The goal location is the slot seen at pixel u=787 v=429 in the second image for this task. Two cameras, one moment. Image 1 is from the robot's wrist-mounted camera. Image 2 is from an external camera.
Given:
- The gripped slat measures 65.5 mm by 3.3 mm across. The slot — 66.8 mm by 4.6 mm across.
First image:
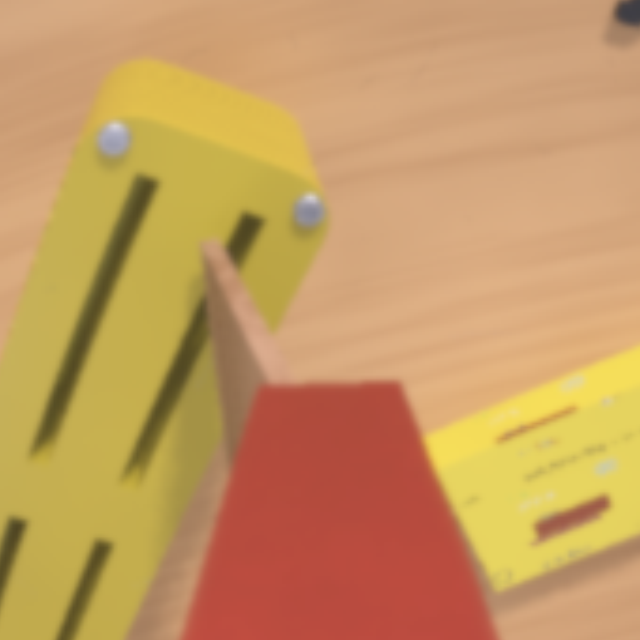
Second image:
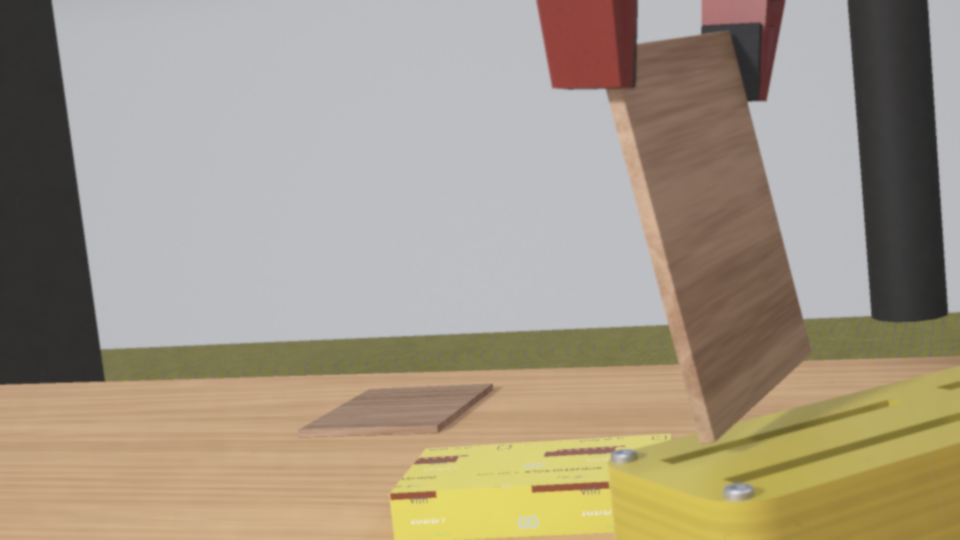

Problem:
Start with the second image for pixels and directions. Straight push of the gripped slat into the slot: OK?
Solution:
No. Tilt the gripped slat's tail end 9° right, pivoting on its leading end. Roll it 29° clockwise, as seen from its tail end. Shift the gripped slat 5.1 mm right and 8.1 mm to the near side. Then guide it straight in.
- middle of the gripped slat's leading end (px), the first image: (227, 399)
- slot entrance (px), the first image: (184, 361)
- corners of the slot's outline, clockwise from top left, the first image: (243, 210), (266, 219), (137, 491), (117, 485)
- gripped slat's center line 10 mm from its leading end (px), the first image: (236, 422)
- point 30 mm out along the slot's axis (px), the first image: (184, 449)
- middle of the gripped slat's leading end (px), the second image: (761, 394)
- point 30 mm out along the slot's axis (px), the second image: (776, 295)
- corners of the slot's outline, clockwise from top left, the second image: (659, 460), (888, 399), (903, 402), (672, 464)
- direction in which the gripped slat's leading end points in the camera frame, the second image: [0.27, 0.96, 0.08]
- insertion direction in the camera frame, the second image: [0.11, 0.99, 0.10]
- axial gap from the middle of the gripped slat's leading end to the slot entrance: 6.4 mm
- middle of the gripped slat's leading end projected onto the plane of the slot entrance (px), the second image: (763, 421)
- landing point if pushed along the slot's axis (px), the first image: (225, 382)
